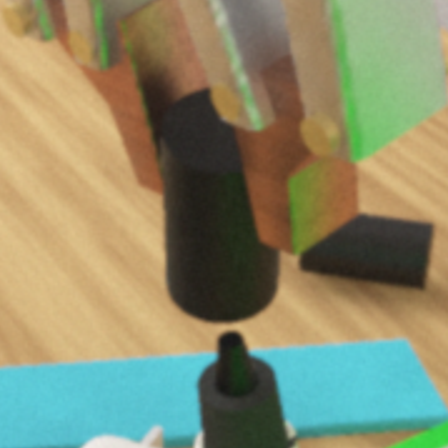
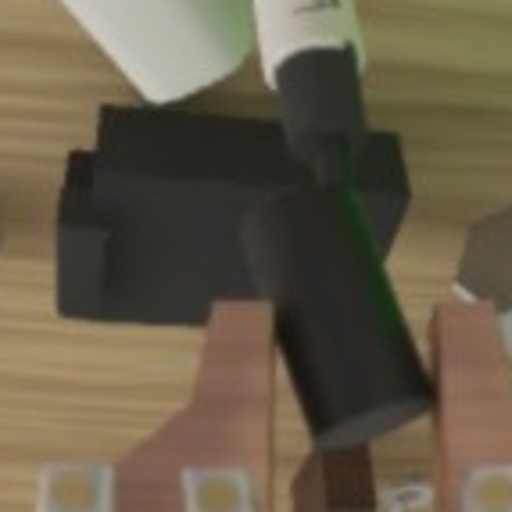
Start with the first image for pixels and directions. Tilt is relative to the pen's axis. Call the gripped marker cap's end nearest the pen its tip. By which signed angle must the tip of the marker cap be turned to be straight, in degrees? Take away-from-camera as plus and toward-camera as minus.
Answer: -8°
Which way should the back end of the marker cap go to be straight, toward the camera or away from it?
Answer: Away from the camera, by 8°.
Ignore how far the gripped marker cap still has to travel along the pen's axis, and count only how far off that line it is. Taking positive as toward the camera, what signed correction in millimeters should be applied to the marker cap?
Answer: +7.3 mm
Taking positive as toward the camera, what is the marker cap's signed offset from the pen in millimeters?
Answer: -7.3 mm
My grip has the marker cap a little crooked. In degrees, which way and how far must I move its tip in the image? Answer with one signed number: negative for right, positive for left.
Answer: -6°
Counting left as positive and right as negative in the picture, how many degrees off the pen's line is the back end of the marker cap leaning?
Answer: -6°
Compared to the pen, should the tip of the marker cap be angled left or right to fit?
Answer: Right.
